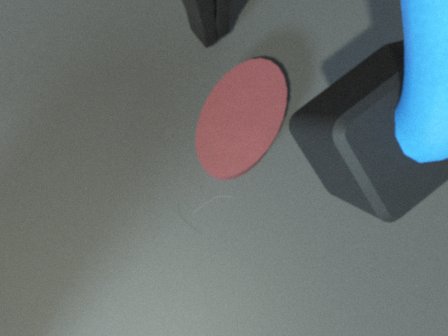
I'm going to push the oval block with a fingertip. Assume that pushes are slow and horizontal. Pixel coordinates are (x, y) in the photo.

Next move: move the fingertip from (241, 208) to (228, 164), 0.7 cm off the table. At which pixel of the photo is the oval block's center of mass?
(241, 120)

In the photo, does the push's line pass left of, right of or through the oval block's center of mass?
Left of it

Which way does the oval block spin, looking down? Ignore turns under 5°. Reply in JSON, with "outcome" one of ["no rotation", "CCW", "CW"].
{"outcome": "CW"}
